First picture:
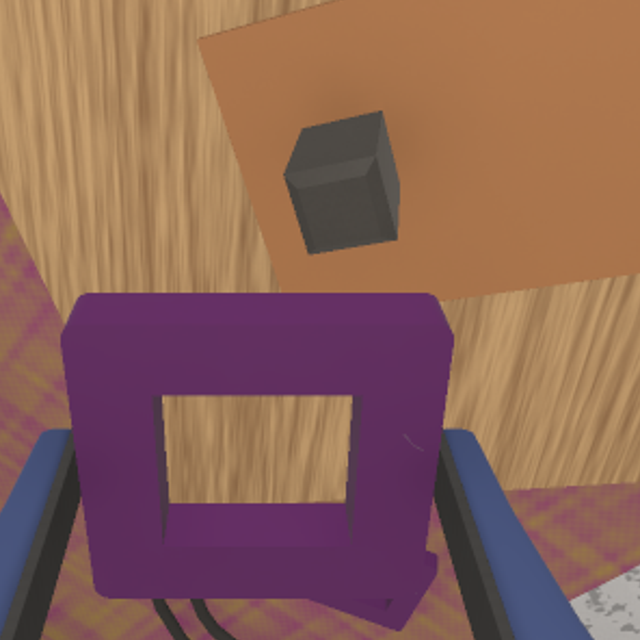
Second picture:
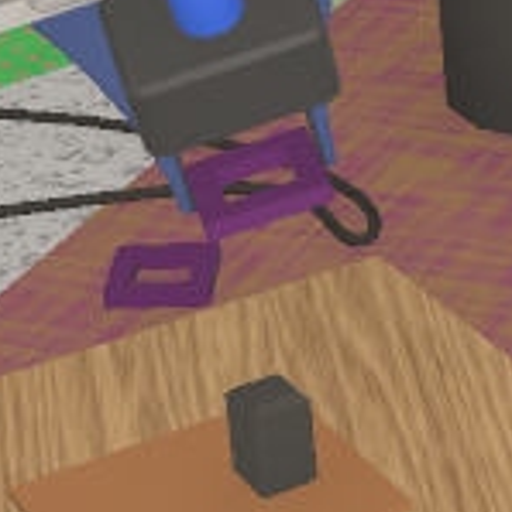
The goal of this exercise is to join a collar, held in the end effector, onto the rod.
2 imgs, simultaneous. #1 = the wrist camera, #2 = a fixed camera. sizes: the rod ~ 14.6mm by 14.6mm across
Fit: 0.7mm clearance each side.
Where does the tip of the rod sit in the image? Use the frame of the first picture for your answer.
(339,213)

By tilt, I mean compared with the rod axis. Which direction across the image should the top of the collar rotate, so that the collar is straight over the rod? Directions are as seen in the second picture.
Right

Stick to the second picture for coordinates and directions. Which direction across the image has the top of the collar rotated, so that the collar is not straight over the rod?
Left

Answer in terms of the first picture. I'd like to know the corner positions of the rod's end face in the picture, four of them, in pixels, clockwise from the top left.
(297,189), (365,175), (381,237), (315,248)

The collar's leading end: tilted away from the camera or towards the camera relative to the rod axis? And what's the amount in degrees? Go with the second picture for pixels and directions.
4.2° away

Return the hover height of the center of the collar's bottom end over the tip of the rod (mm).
52.4

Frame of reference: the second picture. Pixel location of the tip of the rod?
(267,389)

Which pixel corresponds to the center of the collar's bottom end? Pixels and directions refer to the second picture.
(261,191)

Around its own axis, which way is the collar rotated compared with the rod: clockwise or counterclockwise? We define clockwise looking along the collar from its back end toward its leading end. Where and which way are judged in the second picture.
clockwise

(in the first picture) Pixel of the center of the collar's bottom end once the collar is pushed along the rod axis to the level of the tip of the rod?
(325,183)

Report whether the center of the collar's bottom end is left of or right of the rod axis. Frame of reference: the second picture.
right

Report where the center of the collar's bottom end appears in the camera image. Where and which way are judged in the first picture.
(257,434)

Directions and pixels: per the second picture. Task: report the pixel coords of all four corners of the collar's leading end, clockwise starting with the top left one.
(189,183), (311,141), (336,200), (209,244)

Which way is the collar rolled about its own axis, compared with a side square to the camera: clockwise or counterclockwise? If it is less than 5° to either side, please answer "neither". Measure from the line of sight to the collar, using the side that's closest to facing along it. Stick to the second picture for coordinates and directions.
neither

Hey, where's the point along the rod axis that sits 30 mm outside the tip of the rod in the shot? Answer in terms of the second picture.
(255,273)

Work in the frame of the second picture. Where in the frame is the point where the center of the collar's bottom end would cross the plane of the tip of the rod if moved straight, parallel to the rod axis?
(280,397)

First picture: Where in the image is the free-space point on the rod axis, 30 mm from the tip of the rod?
(314,329)

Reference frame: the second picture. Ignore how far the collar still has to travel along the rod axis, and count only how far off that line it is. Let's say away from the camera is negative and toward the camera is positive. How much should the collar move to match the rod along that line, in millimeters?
-4.5 mm

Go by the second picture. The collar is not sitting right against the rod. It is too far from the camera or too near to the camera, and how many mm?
Too near to the camera, by 4.5 mm.

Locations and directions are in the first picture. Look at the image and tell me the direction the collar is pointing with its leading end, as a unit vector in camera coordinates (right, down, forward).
[0.00, -0.42, 0.91]
